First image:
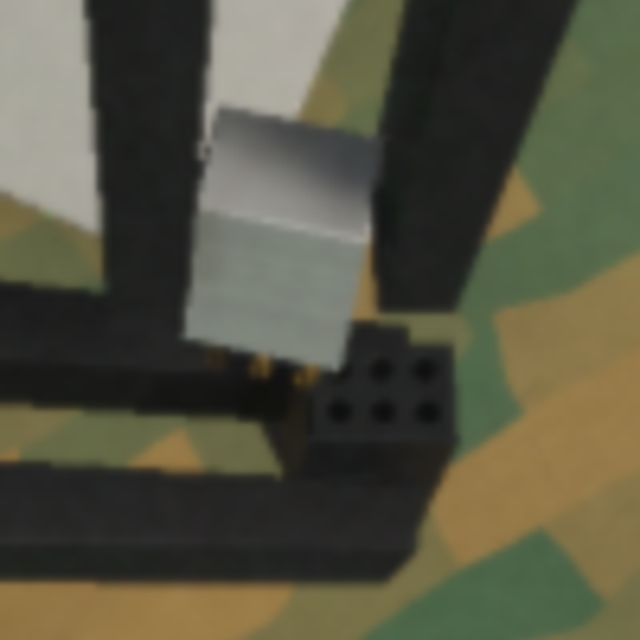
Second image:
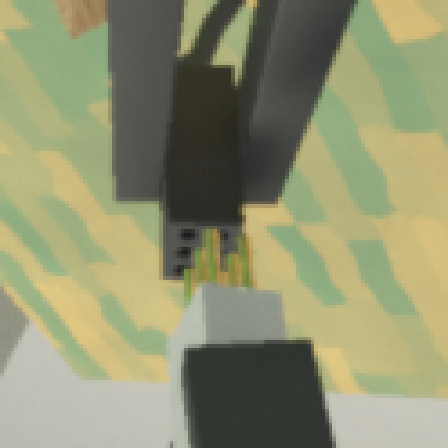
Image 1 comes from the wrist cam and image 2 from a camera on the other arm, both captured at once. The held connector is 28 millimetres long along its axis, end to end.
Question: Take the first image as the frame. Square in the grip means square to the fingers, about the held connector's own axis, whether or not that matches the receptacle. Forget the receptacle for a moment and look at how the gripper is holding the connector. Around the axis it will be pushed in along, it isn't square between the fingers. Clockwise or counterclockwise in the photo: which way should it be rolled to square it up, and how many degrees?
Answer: counterclockwise, 12.9 degrees
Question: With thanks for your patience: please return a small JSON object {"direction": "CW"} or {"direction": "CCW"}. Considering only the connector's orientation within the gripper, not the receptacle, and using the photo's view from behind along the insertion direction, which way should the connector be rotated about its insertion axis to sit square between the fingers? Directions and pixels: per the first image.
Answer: {"direction": "CCW"}
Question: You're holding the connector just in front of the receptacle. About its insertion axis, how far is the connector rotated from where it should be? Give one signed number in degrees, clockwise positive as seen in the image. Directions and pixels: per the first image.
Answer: +12.9°
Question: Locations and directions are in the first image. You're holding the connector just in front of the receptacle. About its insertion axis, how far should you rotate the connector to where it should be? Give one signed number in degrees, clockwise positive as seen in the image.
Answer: -12.9°
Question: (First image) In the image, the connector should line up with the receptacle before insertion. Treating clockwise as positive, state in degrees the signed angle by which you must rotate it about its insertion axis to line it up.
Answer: -12.9°
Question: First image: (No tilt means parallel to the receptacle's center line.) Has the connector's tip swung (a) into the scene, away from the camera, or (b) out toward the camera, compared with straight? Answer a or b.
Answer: b
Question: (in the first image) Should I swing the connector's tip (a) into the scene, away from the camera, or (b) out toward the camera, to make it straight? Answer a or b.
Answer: a
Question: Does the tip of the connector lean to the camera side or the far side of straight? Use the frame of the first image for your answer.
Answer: It leans to the camera side, by 1.8°.
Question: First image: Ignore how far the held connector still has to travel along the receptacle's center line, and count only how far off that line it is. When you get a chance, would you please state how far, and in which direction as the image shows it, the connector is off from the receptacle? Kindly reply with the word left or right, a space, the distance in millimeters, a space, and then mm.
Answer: left 9 mm
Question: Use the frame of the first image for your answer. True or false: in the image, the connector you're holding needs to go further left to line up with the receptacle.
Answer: False
